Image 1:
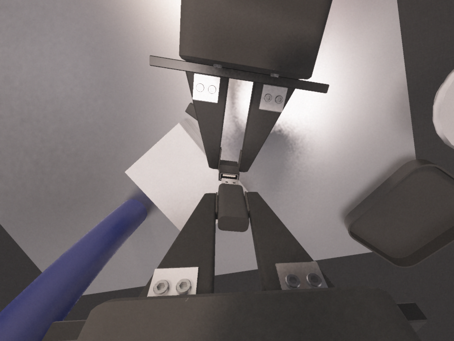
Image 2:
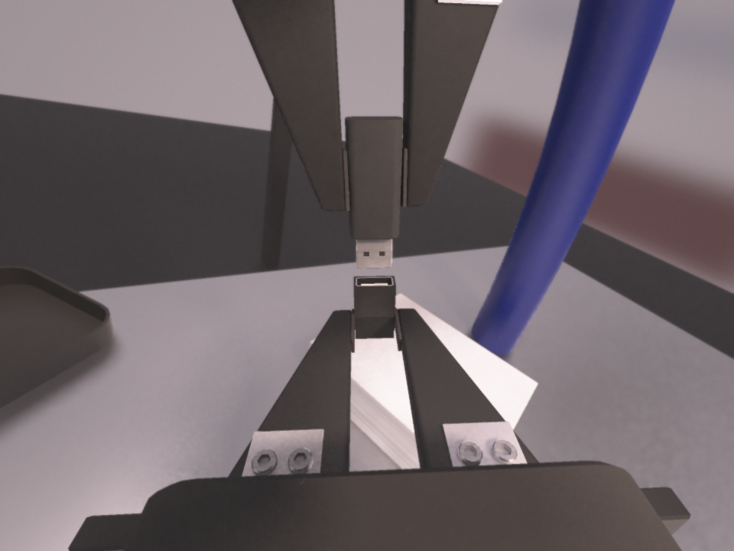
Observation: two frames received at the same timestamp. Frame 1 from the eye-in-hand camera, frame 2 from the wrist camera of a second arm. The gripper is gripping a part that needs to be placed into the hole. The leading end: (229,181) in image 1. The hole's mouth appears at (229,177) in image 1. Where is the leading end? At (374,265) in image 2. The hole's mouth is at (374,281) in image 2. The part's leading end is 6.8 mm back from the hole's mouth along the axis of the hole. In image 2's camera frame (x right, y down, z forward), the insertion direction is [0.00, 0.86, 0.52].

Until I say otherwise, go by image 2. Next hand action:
It's lined up and straight, so slide it straight in.

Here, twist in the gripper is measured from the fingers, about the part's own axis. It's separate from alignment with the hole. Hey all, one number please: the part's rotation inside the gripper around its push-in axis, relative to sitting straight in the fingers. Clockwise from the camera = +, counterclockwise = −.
8.7°

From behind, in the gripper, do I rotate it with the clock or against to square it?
against
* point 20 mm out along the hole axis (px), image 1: (230,190)
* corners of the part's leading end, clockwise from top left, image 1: (221,177), (238,179), (237,185), (221,183)
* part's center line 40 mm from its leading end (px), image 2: (373,145)
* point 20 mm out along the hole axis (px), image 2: (374,230)
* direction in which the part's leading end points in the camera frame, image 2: [0.00, 0.86, 0.52]
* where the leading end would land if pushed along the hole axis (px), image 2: (374,281)
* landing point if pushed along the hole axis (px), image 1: (229,177)
